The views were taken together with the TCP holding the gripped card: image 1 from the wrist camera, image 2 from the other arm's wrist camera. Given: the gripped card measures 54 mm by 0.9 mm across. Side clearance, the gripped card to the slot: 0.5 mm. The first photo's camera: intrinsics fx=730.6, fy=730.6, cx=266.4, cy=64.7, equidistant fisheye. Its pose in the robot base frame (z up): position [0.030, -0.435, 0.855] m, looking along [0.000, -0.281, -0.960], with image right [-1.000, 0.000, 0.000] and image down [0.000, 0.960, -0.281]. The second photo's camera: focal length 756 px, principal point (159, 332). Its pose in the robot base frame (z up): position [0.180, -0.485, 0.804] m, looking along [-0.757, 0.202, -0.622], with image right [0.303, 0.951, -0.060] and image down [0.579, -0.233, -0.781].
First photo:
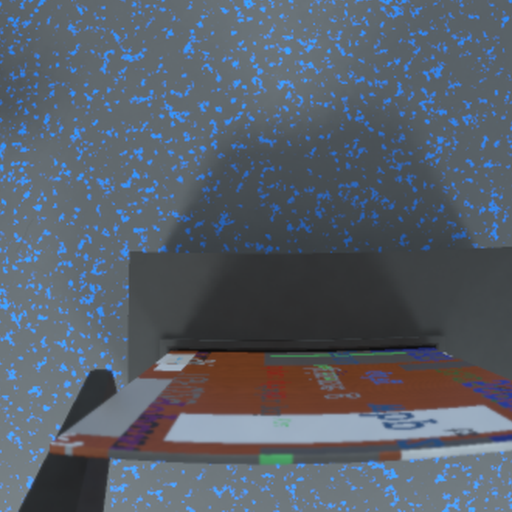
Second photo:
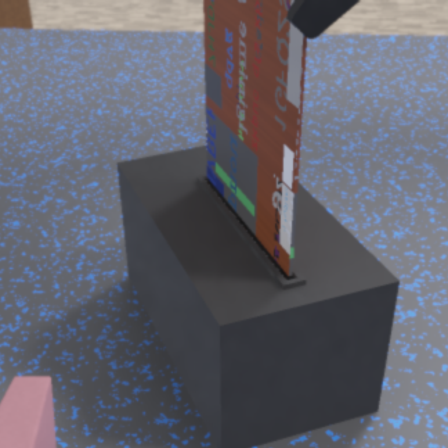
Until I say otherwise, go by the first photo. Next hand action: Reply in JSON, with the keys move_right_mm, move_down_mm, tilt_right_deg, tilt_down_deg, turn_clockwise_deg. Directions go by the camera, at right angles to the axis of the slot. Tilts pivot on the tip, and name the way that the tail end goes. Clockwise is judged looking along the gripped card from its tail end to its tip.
{"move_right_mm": 0.1, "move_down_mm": 0.0, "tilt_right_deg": 0, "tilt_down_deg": 0, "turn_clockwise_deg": 0}

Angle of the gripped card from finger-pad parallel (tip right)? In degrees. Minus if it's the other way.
0
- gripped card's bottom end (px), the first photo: (303, 354)
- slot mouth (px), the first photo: (303, 354)
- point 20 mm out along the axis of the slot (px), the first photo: (309, 366)
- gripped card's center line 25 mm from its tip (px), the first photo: (310, 370)
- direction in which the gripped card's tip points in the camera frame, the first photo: [0.00, 0.28, 0.96]
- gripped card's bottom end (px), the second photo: (245, 221)
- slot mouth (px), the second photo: (245, 222)
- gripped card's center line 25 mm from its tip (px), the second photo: (246, 129)
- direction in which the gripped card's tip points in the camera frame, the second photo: [0.06, 0.78, 0.62]
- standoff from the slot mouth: 0.2 mm
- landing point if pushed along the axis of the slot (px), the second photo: (245, 222)
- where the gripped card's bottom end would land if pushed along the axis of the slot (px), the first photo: (303, 354)
